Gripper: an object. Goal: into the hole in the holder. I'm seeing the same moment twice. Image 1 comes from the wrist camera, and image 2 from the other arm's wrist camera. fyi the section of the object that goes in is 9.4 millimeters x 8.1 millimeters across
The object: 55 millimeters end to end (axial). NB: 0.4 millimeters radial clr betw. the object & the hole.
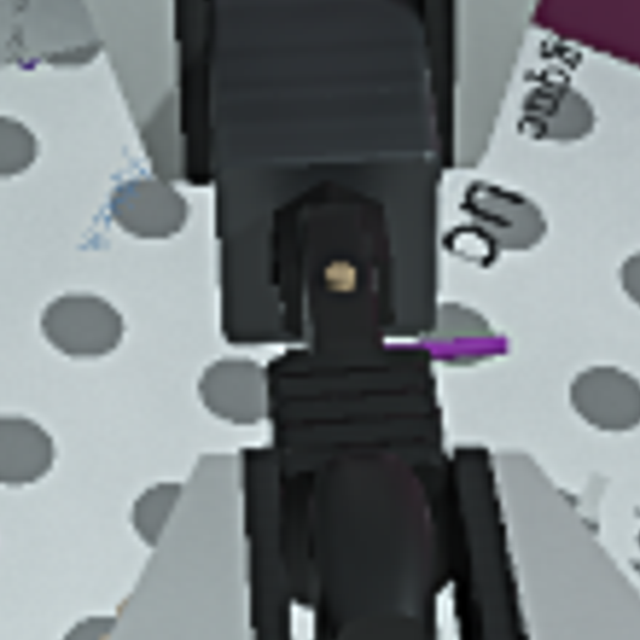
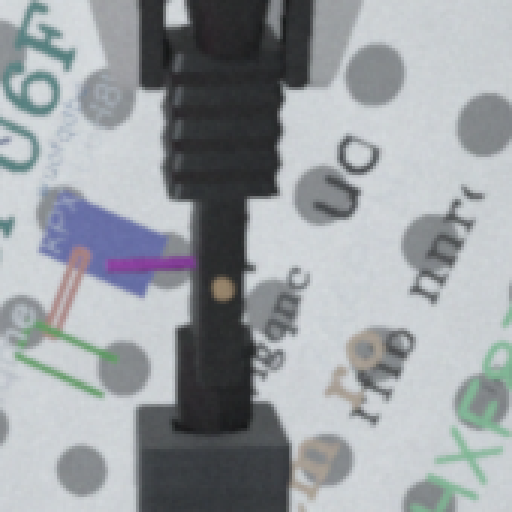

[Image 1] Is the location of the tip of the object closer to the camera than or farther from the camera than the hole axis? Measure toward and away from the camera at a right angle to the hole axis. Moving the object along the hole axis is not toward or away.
closer

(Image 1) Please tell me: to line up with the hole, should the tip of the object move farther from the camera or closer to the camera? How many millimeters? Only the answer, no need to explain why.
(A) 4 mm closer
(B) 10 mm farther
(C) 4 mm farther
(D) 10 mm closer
C

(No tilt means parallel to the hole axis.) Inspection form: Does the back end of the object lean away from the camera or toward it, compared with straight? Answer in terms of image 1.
The back end leans 11.0° toward the camera.

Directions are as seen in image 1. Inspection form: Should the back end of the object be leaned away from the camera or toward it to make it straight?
The back end should be leaned 11.0° away from the camera.

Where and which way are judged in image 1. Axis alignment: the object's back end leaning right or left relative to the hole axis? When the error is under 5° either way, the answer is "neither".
neither
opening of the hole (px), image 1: (328, 255)
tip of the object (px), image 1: (329, 232)
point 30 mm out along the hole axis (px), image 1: (353, 542)
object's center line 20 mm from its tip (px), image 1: (346, 376)
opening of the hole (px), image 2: (209, 423)
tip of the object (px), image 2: (213, 415)
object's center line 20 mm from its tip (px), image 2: (217, 237)
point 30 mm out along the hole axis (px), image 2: (212, 142)
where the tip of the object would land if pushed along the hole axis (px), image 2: (212, 434)
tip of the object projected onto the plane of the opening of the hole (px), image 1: (327, 214)
